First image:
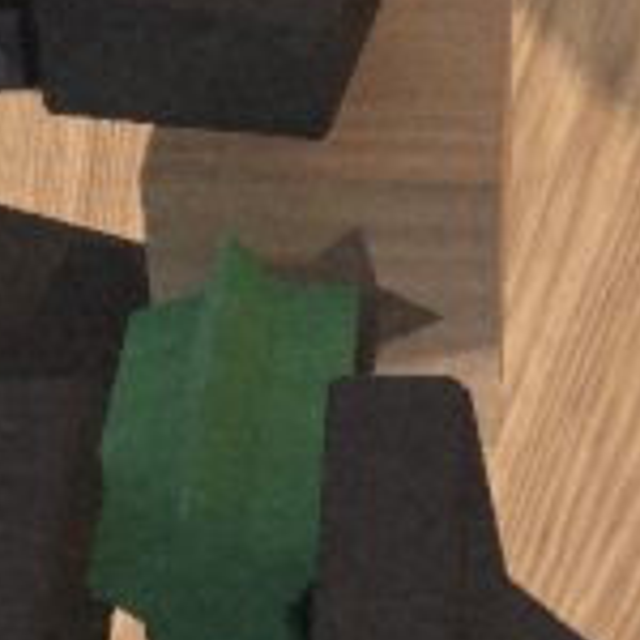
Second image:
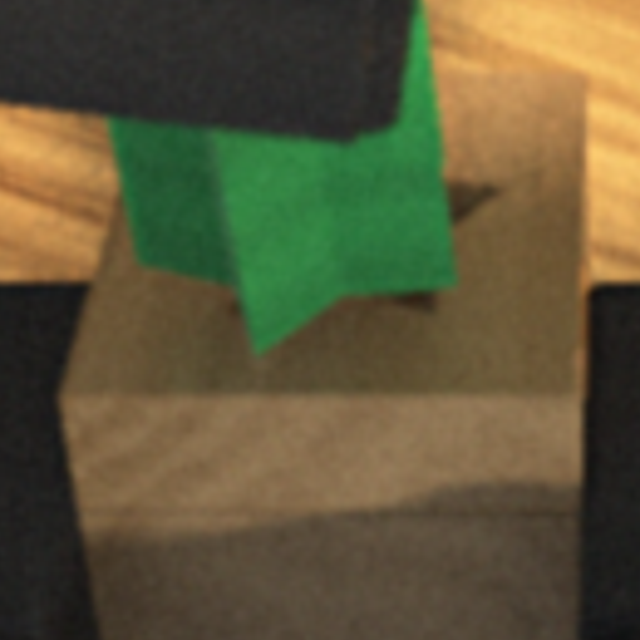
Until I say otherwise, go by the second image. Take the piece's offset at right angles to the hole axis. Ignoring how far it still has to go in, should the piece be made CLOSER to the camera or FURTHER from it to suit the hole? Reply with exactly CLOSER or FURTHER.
FURTHER
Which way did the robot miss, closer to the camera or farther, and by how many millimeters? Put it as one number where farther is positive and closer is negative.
-4.8 mm
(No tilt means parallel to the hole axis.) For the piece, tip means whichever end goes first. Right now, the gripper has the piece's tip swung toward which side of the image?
Right
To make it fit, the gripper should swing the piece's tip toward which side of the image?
Left
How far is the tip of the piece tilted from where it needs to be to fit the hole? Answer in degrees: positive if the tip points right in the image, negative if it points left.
+4°
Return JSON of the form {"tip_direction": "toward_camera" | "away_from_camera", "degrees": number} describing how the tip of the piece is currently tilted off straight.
{"tip_direction": "toward_camera", "degrees": 3}
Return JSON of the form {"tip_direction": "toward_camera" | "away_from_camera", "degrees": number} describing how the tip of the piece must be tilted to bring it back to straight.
{"tip_direction": "away_from_camera", "degrees": 3}
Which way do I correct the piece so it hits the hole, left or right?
right
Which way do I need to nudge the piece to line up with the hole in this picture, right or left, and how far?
Right, 1.7 mm
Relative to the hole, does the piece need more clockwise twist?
Yes.
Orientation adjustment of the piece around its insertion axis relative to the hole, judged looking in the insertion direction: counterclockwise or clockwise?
clockwise
